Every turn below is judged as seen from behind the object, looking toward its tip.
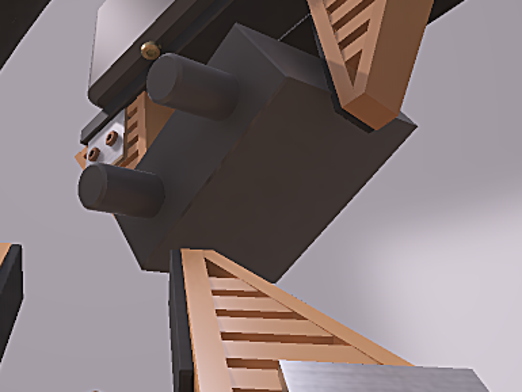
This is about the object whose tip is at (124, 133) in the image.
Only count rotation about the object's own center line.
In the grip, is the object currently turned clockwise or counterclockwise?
clockwise
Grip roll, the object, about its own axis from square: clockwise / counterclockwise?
clockwise
